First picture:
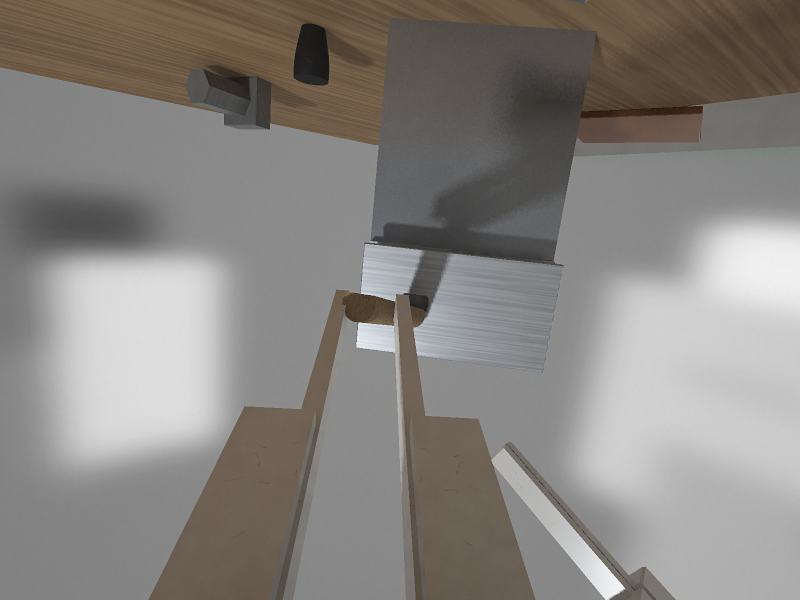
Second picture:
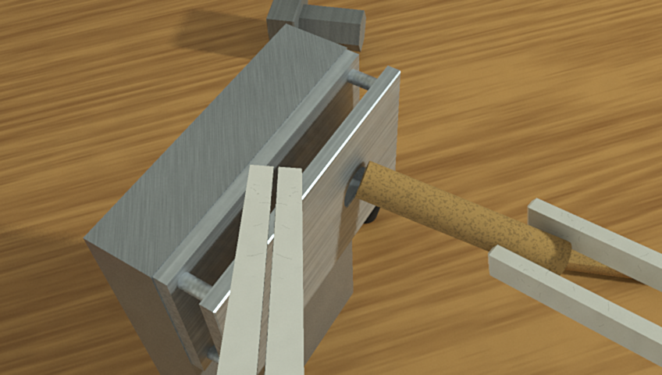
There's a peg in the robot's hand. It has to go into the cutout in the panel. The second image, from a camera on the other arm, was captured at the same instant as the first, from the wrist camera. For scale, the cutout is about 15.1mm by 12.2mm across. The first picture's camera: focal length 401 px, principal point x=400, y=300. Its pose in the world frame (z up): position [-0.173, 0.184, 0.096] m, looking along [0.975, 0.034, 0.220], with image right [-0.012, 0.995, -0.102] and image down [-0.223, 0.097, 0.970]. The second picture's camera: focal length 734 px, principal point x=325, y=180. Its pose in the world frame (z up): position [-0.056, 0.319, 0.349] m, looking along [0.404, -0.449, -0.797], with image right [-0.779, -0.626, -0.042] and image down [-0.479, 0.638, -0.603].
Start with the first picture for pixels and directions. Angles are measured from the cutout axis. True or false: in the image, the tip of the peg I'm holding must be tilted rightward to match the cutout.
False

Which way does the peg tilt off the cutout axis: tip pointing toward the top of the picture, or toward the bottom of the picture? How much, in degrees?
17 degrees down

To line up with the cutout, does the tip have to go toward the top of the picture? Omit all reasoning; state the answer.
yes

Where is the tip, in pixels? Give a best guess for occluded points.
x=412, y=315

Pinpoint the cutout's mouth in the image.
x=414, y=303

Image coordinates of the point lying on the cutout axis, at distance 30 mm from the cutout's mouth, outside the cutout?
x=410, y=317

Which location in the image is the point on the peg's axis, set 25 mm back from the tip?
x=398, y=312

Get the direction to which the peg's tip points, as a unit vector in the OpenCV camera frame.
[0.30, 0.09, 0.95]

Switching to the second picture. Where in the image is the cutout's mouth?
x=356, y=187

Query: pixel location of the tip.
x=362, y=178

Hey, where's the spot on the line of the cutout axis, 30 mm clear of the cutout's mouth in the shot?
x=433, y=223

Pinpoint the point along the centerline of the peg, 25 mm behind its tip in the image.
x=430, y=206

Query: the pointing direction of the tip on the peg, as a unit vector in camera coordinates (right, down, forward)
[-0.93, -0.38, 0.00]

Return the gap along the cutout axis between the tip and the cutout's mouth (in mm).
2

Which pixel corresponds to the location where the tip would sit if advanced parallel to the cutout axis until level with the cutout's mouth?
x=356, y=176

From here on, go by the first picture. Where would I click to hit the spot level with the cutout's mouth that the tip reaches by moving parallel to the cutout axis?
x=413, y=314

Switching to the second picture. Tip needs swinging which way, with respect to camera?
Away from the camera.
